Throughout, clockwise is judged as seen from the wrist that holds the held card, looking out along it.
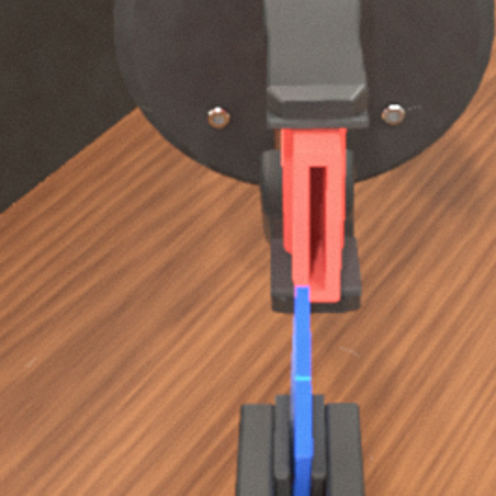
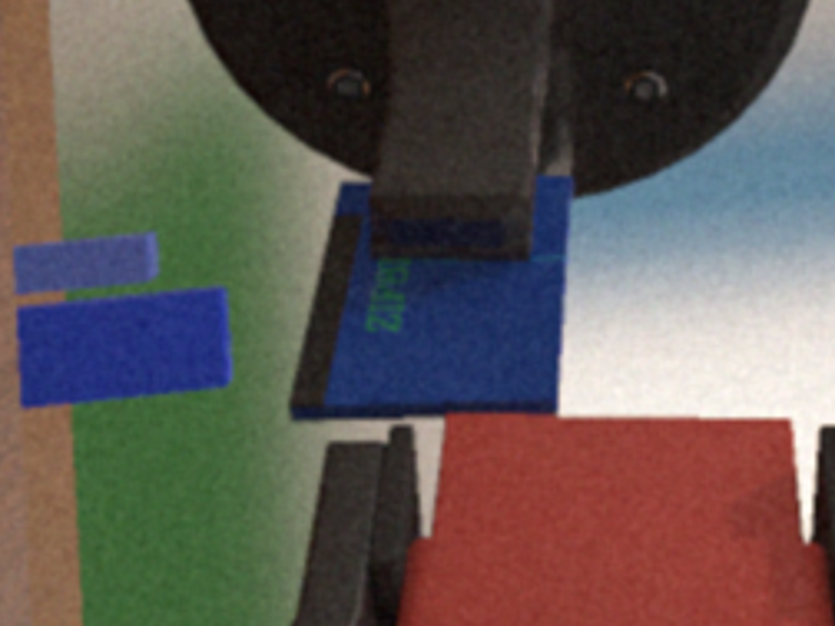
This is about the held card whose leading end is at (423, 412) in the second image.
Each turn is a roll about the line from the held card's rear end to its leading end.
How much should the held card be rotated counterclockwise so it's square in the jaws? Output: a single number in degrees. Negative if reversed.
3
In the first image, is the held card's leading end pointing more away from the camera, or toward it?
away
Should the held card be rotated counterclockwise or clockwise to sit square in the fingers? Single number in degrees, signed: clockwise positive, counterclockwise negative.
-3
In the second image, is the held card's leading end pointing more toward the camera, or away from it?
toward
